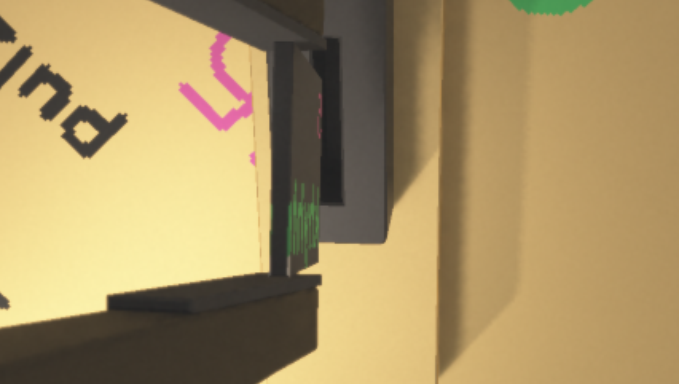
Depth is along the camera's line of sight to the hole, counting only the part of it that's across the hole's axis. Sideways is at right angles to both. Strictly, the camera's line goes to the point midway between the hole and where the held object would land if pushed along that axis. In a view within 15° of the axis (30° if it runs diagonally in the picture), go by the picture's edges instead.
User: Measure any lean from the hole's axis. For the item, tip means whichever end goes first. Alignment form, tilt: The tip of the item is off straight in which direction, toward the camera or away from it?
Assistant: The tip is off straight by 22° away from the camera.

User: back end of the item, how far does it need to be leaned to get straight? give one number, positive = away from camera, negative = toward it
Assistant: +22°

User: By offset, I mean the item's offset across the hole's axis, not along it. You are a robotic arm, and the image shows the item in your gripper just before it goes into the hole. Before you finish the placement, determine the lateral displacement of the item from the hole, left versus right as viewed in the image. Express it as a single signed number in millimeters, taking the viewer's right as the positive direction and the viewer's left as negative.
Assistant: +1 mm
